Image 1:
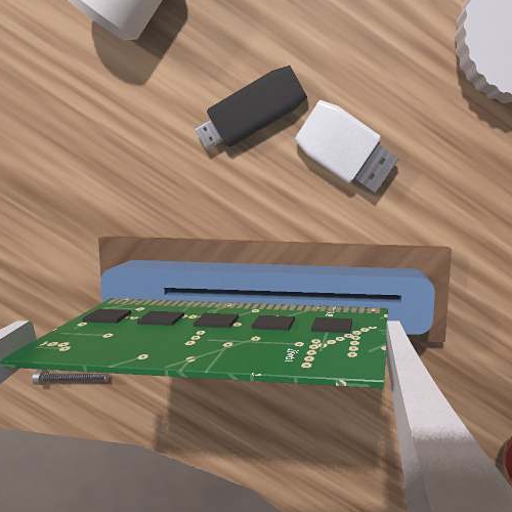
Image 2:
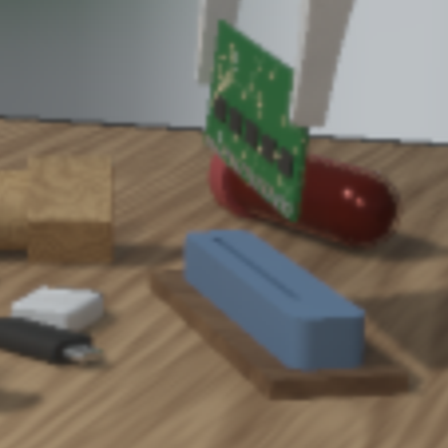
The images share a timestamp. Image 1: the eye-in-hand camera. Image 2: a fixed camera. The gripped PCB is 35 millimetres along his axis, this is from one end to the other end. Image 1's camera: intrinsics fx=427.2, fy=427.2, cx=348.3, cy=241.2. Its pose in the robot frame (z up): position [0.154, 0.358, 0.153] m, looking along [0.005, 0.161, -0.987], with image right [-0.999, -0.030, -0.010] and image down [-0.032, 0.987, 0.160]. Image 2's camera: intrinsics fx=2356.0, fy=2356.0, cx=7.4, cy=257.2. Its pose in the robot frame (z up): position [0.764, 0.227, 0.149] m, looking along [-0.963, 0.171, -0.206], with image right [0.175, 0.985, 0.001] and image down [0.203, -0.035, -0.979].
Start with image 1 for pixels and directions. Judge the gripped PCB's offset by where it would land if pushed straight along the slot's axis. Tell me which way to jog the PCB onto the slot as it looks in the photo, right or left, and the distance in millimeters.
Right, 6.1 millimeters

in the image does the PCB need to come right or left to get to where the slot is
right

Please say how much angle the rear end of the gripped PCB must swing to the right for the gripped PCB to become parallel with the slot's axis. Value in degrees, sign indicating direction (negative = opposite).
+6

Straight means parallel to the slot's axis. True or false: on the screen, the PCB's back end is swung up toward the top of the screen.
False

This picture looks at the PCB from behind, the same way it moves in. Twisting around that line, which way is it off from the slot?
Counterclockwise.

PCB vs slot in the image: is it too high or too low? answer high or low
high

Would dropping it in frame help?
Yes
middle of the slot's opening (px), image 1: (282, 295)
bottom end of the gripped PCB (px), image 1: (244, 305)
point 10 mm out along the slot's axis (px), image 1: (277, 304)
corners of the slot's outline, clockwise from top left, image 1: (166, 287), (399, 295), (398, 302), (166, 295)
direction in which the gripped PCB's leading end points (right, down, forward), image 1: [0.11, -0.23, 0.97]
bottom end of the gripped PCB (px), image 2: (247, 180)
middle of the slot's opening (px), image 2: (254, 266)
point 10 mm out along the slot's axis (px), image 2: (255, 229)
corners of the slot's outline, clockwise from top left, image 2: (212, 239), (221, 238), (301, 298), (291, 298)
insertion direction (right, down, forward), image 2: [0.00, 0.98, 0.21]
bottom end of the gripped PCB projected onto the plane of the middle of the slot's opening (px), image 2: (245, 272)
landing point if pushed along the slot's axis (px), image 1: (263, 282)

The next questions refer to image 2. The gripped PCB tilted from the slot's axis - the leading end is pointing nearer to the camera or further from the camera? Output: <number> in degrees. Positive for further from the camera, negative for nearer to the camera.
+4

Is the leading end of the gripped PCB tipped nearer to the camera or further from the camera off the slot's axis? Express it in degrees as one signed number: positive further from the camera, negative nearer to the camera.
+4
